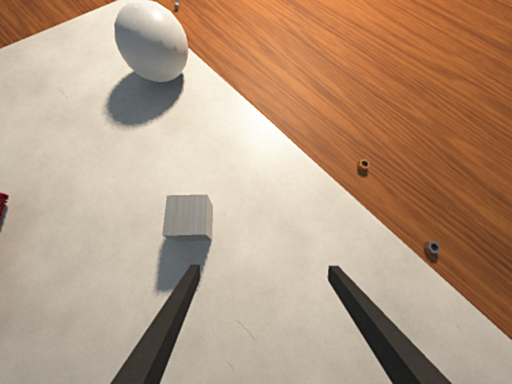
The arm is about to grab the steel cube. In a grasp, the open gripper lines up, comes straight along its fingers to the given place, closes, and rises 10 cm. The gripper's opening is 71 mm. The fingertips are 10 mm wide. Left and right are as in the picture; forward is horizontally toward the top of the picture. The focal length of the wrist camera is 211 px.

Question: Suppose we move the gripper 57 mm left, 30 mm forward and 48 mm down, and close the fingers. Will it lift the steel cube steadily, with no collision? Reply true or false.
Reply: true
